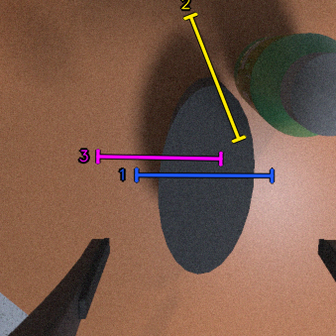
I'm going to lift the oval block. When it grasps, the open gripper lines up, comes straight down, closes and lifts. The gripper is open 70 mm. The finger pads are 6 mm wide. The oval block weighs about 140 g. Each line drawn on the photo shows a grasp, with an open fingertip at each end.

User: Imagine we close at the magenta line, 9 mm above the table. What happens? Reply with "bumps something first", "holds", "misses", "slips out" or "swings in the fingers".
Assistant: bumps something first
